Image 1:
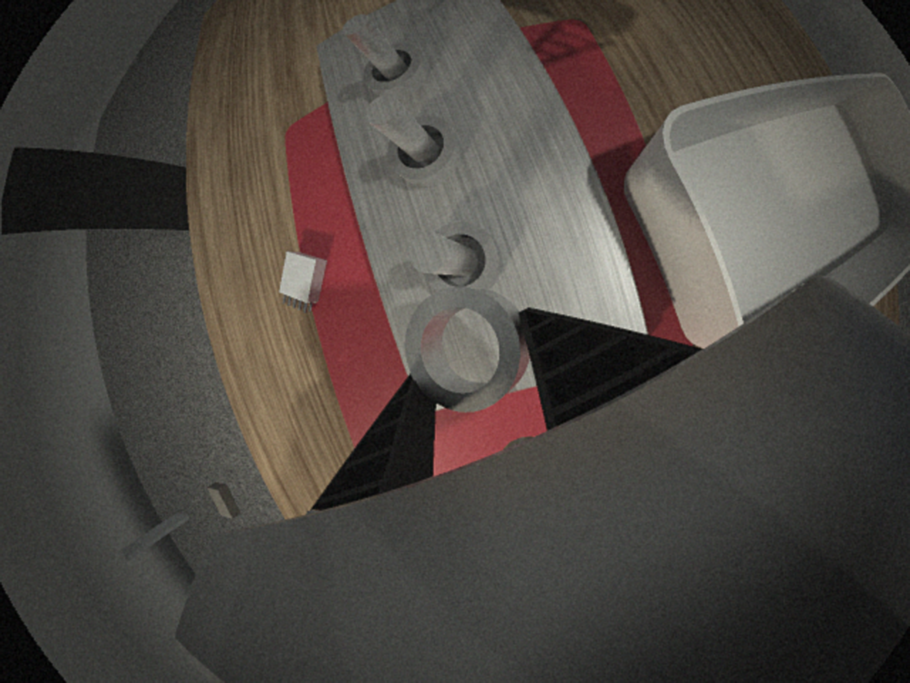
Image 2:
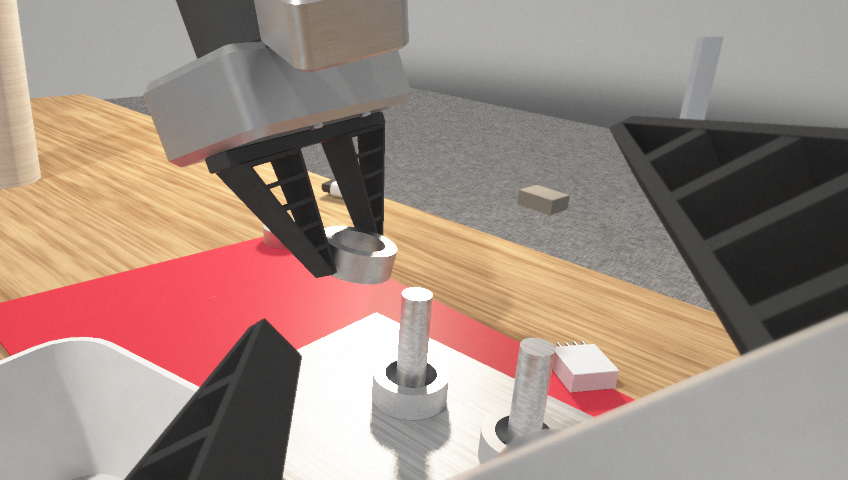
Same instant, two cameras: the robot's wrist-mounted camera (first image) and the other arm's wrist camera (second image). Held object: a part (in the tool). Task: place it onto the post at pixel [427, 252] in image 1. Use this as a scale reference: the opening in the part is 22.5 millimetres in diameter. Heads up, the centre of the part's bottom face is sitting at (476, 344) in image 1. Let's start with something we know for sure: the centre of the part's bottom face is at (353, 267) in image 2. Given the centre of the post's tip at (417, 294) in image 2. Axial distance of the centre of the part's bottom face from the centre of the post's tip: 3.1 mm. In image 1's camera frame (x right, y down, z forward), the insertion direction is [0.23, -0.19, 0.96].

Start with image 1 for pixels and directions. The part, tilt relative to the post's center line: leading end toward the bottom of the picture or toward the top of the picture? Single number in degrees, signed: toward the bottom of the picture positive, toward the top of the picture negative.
5

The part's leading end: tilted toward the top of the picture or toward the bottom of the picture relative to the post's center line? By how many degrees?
5° down

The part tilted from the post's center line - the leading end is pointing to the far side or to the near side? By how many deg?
10° to the near side

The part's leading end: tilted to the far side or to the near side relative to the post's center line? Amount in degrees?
10° to the near side

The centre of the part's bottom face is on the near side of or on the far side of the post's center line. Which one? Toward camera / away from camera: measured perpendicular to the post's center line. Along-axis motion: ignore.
Near side

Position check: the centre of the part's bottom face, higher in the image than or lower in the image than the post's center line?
Lower

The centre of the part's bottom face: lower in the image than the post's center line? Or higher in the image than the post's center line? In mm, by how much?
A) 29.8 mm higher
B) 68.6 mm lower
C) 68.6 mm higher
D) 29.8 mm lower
D
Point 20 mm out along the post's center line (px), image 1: (400, 246)
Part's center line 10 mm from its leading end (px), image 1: (462, 349)
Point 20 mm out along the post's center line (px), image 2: (420, 249)
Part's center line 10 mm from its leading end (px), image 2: (358, 246)
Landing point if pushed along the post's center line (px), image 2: (353, 274)
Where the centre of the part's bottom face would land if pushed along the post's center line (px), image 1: (478, 343)

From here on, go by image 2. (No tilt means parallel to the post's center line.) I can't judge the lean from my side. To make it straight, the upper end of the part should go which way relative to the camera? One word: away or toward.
toward
